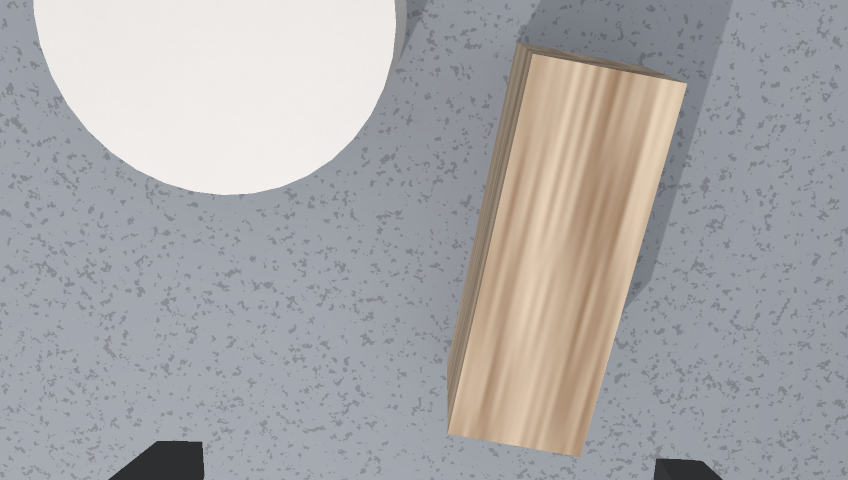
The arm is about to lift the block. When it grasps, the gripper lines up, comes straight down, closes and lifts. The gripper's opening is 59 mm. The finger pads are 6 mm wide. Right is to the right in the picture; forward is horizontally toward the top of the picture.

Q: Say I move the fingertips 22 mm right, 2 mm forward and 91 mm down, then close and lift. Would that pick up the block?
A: Yes

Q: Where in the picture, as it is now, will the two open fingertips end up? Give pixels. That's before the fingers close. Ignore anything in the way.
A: (402, 236) and (649, 244)

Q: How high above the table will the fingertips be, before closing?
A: 4 mm
